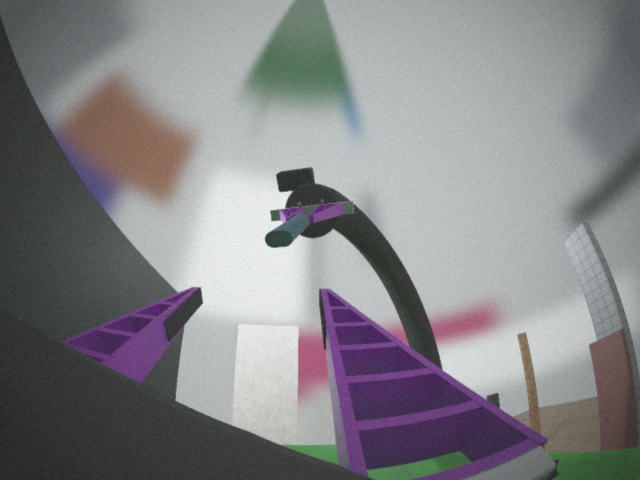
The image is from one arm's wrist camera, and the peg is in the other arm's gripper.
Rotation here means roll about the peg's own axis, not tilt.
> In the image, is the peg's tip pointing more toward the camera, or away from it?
Toward
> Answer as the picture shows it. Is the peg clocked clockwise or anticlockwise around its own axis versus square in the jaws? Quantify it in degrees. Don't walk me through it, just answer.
1° clockwise
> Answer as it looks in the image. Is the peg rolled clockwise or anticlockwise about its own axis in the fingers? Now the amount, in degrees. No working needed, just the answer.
1° clockwise
